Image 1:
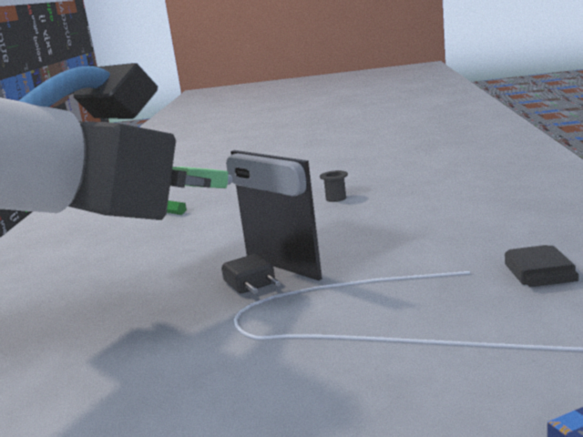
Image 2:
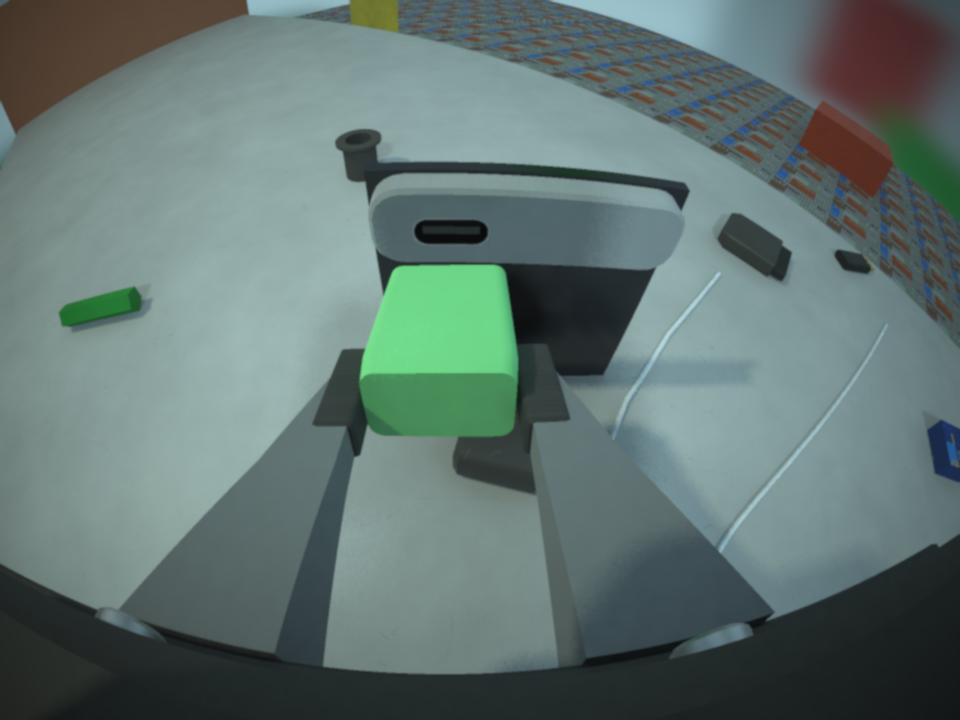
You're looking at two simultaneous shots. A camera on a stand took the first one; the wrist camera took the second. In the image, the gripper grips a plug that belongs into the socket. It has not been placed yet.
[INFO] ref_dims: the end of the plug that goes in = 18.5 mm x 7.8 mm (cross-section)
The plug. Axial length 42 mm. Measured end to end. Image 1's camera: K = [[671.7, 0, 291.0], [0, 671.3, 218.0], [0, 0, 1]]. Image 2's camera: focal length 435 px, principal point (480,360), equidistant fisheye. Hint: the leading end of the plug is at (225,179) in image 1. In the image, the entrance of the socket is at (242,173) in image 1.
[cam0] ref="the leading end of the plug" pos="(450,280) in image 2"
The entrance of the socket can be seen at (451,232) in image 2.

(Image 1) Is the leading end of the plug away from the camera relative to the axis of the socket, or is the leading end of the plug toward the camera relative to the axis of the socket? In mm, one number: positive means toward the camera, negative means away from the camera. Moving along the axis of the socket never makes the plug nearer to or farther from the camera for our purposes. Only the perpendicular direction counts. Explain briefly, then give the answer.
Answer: Image 1: leading end at (225,179), socket at (242,173)
Image 2: leading end at (450,280), socket at (451,232)
Let g be the gap along the axis, d the offset away from image 1's camera, and s the offset downward in image 1
s ≈ 0.1 mm
In image 1 it looks 14.2 mm out along the axis: 0.81 g + 0.59 d = 14.2
In image 2 it looks 0.1 mm across the axis (right is positive): -0.94 d + 0.33 s = 0.1
Solving: g = 17.6 mm, d = -0.1 mm
=> 0.1
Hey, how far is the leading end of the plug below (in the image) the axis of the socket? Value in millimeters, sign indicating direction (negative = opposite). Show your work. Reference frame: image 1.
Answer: Leading end at (225,179), socket at (242,173)
Gap along the axis ≈ 17.6 mm
Pushed straight in, it lands at (242,173)
Its miss has a component of 0.1 px down in the image
Scale that way ≈ 1.25 px/mm
Offset = 0.1 / 1.25 = 0.1 mm
=> 0.1
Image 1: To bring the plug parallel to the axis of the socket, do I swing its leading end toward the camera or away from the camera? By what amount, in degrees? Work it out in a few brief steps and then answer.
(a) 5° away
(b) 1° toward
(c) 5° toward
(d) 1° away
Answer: Leading end at (225,179)
10 mm back along its center line: (214,178)
If it were straight, that would be at (215,182)
The difference has a component of 0.6 px toward the camera
At about 0.71 px/mm, that's 0.6 / 0.71 = 0.8 mm
Its rear end leans asin(0.8 / 10) = 5° that way, so its leading end points away from the camera
=> c
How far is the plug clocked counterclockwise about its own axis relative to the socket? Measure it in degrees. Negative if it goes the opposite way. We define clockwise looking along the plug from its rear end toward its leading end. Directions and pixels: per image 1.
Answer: 2
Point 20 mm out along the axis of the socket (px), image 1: (222,180)
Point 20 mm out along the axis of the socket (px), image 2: (449,287)
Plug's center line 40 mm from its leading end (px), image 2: (439,396)
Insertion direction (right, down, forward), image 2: [-0.03, -0.83, 0.56]
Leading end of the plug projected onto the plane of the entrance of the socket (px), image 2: (451,232)
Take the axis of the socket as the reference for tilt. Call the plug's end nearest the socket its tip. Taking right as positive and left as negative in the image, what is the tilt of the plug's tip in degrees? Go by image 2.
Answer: 2°
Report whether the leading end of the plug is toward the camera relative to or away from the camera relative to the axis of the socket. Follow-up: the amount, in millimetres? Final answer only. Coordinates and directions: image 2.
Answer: 0.0 mm
